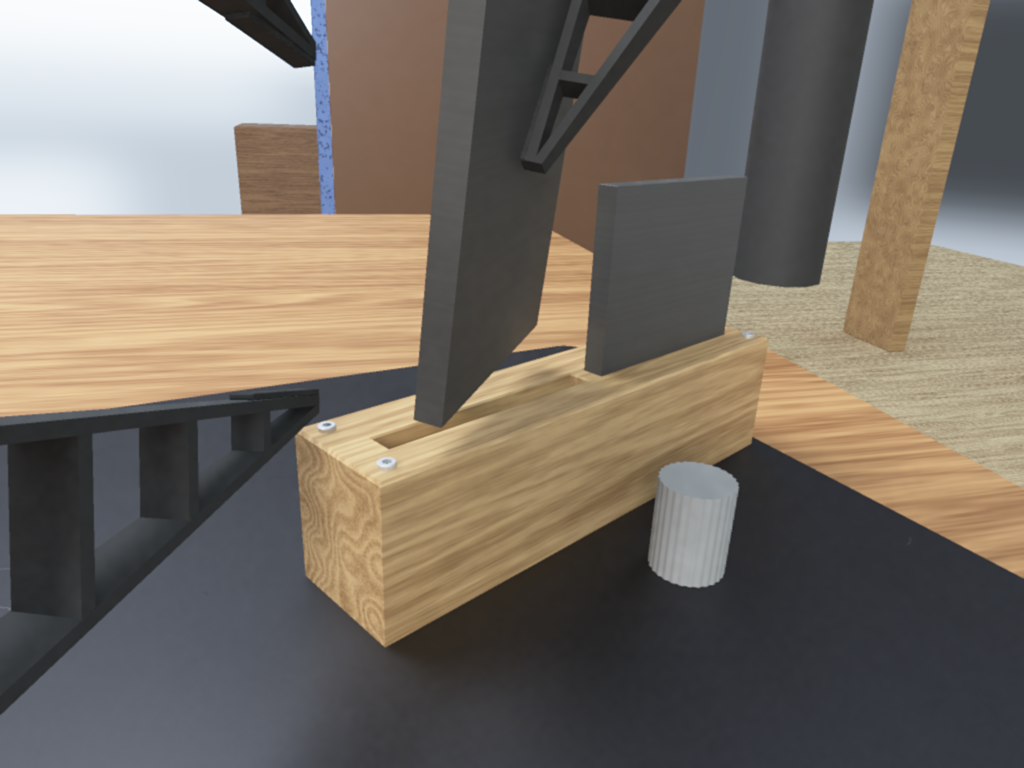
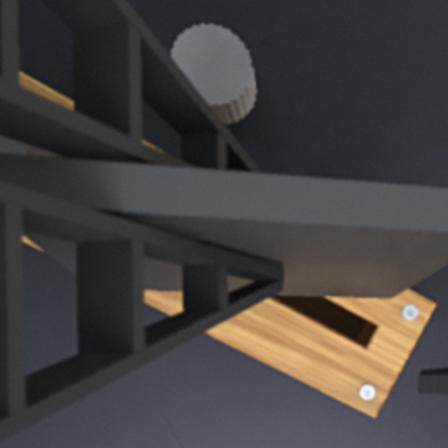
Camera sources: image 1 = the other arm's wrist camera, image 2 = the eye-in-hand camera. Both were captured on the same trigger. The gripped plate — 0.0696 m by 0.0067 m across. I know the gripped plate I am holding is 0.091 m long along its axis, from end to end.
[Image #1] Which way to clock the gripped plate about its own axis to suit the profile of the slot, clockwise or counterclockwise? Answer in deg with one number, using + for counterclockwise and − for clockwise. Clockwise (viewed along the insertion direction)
-27

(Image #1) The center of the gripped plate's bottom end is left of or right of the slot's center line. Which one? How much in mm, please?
Left, 2.2 mm

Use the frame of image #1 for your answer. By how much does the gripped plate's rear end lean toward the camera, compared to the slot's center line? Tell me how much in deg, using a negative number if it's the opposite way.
6

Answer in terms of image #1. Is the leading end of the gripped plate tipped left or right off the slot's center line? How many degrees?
Left, 5 degrees

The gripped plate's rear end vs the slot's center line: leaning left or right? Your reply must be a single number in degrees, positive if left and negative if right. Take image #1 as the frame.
-5

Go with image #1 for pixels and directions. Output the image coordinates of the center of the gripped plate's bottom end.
[484, 365]

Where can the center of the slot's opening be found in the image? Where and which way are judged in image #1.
[492, 405]

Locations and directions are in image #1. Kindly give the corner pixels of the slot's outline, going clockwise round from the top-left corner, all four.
[371, 437], [570, 373], [588, 380], [389, 448]

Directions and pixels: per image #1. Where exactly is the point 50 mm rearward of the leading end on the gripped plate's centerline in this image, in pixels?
[510, 168]

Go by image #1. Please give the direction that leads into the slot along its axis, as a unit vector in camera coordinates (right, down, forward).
[-0.04, 0.93, 0.36]

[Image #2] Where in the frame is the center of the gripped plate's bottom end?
[250, 280]

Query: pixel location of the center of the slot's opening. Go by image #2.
[251, 272]

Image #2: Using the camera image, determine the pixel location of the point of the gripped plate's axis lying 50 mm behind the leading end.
[254, 245]

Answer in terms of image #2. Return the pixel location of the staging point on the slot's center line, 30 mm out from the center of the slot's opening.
[244, 269]

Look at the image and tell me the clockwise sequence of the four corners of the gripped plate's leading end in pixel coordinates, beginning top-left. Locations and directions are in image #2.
[94, 260], [391, 273], [391, 299], [94, 289]

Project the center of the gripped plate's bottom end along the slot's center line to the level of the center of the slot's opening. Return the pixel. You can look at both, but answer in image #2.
[252, 281]

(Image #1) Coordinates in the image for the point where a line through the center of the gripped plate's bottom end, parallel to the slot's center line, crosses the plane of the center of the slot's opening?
[483, 404]
